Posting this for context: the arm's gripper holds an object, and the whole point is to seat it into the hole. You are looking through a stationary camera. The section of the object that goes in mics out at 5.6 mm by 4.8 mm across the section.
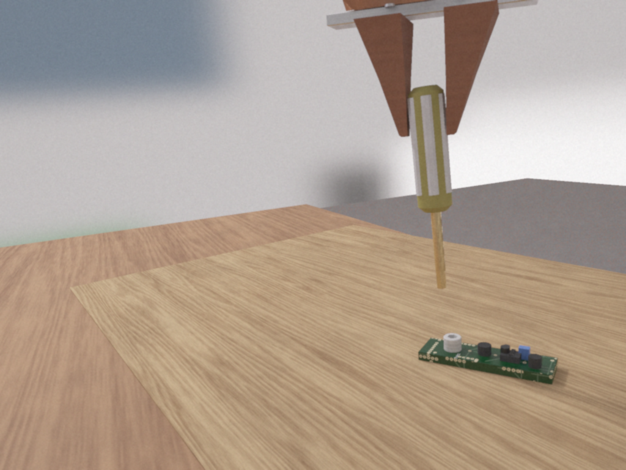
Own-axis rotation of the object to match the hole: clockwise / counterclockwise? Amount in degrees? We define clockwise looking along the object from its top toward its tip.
Hard to tell from this view: somewhere between 27 degrees clockwise and 19 degrees counterclockwise. A closer look or another angle would help.
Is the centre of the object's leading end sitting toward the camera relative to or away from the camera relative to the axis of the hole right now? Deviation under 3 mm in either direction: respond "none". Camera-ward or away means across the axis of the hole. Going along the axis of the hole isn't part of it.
none
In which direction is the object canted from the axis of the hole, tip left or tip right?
Right
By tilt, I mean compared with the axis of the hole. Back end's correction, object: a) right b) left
a
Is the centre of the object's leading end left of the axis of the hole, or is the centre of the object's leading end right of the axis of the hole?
Left
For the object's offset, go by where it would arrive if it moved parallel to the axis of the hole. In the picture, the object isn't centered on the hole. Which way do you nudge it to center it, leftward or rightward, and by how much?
Rightward, 5.1 mm
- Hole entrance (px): (452, 336)
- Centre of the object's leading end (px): (442, 287)
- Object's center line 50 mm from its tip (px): (434, 200)
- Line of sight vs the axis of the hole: 66 degrees
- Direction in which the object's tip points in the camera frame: [0.13, 0.97, 0.19]
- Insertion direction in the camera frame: [0.08, 0.97, 0.22]
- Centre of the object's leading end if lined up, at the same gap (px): (451, 286)
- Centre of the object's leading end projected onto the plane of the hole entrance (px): (443, 337)
